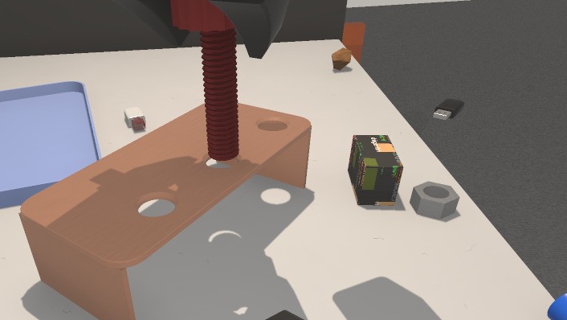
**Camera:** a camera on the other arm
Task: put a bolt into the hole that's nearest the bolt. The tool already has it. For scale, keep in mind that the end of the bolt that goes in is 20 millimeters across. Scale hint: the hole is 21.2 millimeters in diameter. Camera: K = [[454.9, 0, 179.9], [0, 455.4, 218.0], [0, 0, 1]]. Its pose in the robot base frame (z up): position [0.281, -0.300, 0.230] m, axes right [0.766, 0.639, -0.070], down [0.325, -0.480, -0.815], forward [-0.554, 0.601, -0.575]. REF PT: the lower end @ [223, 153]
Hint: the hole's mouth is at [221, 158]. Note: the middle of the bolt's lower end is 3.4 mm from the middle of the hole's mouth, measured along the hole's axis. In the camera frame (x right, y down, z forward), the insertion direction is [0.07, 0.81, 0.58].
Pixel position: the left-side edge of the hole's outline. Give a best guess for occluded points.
[205, 159]
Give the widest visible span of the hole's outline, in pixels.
33
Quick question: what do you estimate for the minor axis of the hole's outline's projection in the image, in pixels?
16
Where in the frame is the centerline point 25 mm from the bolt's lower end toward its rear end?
[221, 117]
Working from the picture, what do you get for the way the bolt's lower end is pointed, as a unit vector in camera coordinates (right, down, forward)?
[0.10, 0.79, 0.60]
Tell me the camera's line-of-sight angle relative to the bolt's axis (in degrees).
61
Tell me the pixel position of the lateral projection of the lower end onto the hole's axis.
[221, 153]
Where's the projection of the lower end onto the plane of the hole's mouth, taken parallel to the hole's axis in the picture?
[223, 158]
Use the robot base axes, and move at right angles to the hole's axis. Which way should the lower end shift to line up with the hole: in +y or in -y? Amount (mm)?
0.8 mm -y
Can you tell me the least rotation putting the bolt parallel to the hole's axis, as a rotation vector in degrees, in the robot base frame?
[-2, 0, 0]
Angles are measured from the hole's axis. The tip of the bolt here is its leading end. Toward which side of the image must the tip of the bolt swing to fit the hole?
Left
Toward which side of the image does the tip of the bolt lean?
Right
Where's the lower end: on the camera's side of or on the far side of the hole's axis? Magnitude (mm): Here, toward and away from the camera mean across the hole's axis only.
0.1 mm to the far side
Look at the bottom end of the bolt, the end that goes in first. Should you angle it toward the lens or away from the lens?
toward
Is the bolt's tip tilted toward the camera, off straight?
No.
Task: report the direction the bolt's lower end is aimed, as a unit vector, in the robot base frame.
[0.00, 0.04, -1.00]
